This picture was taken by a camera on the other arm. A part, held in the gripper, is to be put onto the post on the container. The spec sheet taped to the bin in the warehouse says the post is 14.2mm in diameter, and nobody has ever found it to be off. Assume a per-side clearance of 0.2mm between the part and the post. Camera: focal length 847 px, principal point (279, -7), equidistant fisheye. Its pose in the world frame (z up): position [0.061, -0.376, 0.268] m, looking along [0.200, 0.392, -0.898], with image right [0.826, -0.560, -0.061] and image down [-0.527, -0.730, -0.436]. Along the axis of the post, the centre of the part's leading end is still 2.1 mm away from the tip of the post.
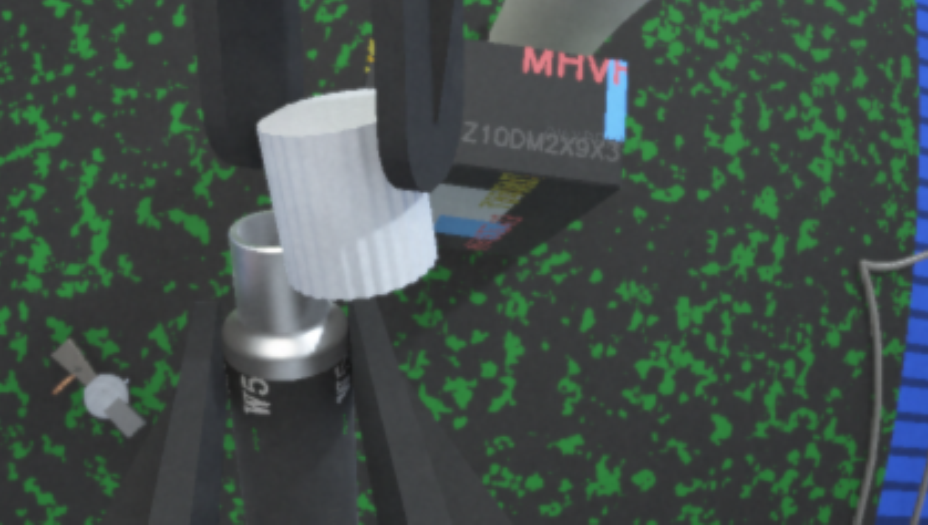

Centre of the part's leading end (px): (362, 264)
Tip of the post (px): (276, 228)
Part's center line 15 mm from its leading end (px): (342, 155)
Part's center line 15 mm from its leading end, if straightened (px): (356, 155)
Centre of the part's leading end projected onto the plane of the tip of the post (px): (362, 278)
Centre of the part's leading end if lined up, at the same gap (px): (275, 215)
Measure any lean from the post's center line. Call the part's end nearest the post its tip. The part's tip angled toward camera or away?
toward
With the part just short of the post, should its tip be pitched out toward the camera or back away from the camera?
Back away from the camera
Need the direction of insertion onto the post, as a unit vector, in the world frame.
[-0.42, -0.69, -0.58]
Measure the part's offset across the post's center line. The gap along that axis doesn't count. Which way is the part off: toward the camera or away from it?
Toward the camera, 17 mm.
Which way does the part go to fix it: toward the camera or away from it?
Away from the camera, 17 mm.
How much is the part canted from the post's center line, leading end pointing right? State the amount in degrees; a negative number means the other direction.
7
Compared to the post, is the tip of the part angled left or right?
Right.
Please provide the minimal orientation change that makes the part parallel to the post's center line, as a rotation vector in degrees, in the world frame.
[5, 1, -5]
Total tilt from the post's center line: 7°
